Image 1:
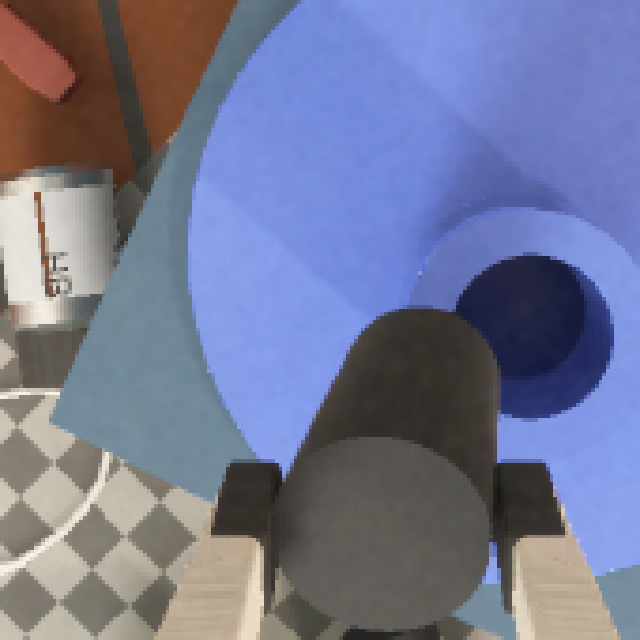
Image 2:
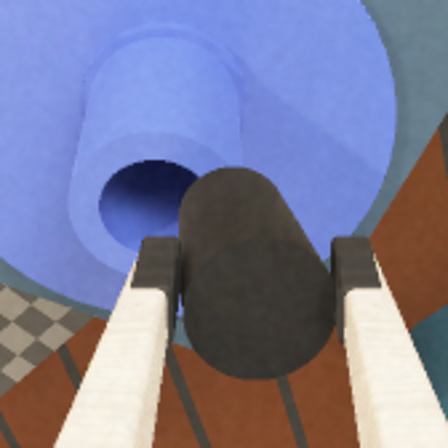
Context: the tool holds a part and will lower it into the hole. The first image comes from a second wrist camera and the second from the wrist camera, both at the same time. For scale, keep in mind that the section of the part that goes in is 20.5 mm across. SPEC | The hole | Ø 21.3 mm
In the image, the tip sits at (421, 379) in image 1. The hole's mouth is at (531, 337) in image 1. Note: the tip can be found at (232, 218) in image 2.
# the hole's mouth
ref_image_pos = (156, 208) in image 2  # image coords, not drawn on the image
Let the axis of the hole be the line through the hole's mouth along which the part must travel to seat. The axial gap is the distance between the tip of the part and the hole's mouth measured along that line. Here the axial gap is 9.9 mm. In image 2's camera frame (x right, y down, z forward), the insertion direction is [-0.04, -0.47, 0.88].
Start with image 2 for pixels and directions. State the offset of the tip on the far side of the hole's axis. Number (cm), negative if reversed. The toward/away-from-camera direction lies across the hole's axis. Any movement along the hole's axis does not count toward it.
-0.48
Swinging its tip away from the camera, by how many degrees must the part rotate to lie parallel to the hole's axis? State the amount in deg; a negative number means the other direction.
-15.5
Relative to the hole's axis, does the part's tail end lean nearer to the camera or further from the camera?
nearer
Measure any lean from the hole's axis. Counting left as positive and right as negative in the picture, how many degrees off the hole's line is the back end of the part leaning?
-3.9°
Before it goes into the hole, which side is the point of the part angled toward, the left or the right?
It's angled toward the left.
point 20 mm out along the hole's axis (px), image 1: (541, 355)
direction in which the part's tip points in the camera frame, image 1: [0.12, -0.32, 0.94]
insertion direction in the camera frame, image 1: [0.04, -0.06, 1.00]
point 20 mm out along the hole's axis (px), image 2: (151, 274)
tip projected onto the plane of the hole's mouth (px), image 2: (230, 188)
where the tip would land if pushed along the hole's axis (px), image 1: (423, 369)
